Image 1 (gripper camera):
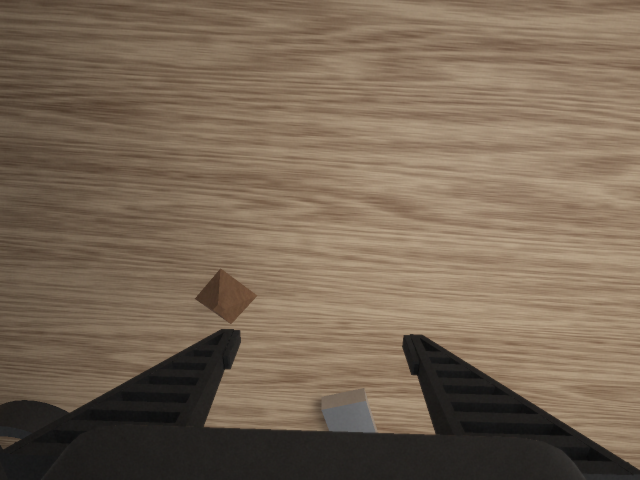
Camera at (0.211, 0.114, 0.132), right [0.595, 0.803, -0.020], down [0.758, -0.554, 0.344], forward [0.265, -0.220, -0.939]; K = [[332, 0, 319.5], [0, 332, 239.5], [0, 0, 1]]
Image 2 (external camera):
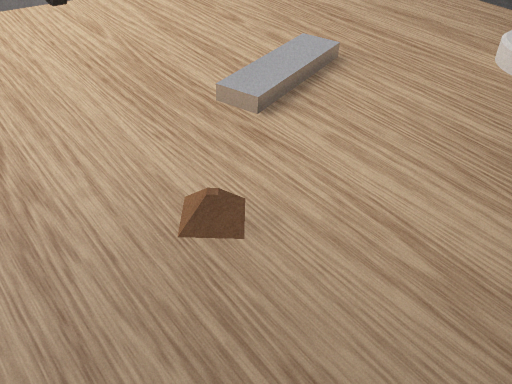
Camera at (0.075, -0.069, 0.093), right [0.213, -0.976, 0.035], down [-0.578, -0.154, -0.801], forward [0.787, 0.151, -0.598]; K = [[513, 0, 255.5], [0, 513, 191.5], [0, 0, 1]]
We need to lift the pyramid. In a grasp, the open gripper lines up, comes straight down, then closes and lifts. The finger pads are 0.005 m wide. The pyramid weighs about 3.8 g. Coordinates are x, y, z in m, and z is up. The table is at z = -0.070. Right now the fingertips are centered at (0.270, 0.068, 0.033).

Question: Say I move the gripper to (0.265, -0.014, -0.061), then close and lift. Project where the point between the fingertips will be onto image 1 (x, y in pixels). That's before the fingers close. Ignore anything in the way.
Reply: (222, 306)

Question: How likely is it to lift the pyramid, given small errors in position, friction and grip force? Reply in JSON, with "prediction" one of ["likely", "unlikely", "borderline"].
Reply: {"prediction": "unlikely"}
